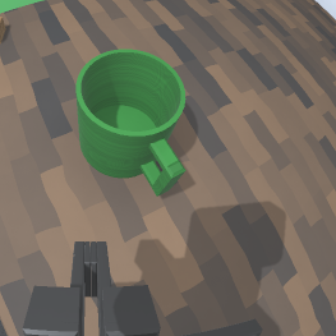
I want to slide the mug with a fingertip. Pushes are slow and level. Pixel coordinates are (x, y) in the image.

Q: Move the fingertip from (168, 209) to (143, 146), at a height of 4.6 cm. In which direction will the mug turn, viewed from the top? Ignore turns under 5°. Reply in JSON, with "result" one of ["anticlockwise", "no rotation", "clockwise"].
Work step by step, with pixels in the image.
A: In the image, it goes mostly up.
The center of mass is at (128, 126). Projected to the push's height, it's at (130, 117).
The push's line passes through the center of mass.
Pushing up, through the center of mass, slides it with almost no turn.
Answer: {"result": "no rotation"}
